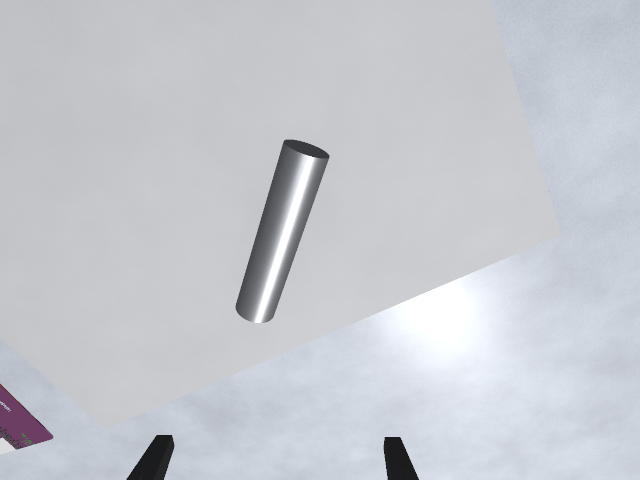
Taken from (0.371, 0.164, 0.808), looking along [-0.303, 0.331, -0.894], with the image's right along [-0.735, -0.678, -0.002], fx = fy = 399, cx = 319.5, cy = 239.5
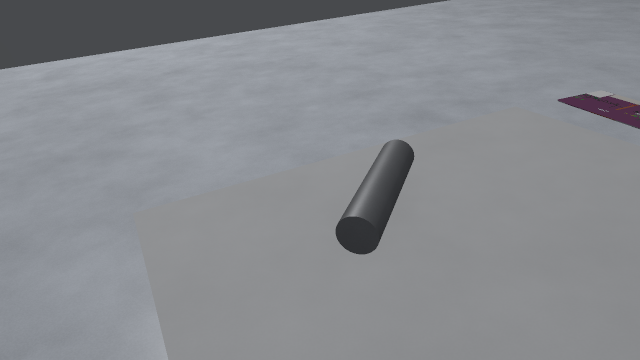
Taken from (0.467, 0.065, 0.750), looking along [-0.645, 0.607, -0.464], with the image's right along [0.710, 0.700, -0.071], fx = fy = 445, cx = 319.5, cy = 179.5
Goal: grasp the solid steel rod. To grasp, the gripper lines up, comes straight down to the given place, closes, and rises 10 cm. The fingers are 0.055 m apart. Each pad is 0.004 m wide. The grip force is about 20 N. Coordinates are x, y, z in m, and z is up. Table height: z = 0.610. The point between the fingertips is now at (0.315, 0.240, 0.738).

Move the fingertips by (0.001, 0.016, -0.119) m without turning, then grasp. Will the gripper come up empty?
No

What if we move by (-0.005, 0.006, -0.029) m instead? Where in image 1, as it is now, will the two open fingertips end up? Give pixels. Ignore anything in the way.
(205, 378) and (369, 380)

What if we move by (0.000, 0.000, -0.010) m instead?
(185, 408) and (379, 410)
